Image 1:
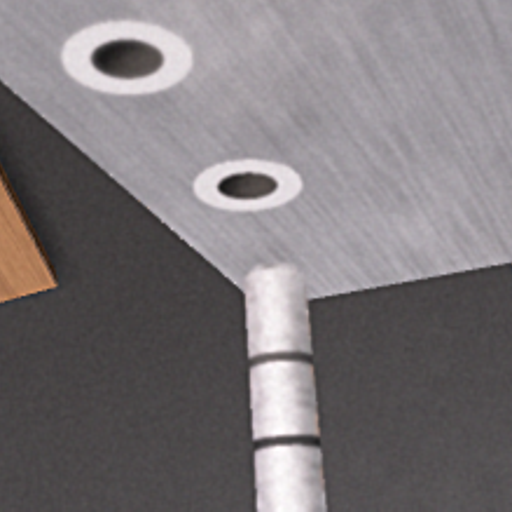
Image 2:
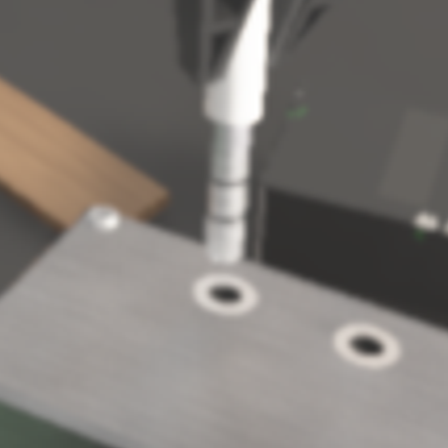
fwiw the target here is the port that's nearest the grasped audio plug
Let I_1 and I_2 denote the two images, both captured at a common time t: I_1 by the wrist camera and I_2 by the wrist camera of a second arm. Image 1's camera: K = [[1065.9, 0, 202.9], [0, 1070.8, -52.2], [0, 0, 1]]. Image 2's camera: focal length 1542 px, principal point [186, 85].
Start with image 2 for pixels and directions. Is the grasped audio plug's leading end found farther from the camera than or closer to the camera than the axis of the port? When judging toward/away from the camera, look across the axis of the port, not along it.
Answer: closer
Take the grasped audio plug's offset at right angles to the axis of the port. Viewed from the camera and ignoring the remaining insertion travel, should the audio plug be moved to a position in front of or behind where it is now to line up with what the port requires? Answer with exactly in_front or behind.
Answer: behind
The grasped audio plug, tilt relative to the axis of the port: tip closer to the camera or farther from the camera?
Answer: closer
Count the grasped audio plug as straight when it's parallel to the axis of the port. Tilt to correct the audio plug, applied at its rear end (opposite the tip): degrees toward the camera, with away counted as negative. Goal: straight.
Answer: 3°
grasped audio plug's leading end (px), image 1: [273, 269]
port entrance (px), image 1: [247, 186]
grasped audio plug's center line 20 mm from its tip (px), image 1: [289, 480]
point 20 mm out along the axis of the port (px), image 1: [255, 371]
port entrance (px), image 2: [225, 294]
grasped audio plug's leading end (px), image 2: [223, 256]
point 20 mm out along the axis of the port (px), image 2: [239, 206]
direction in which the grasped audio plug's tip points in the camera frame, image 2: [-0.04, 0.90, 0.43]
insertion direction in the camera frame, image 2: [-0.12, 0.87, 0.47]
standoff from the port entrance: 9.6 mm
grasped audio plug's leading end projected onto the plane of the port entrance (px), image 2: [216, 298]
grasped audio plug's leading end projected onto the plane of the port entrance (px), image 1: [269, 185]
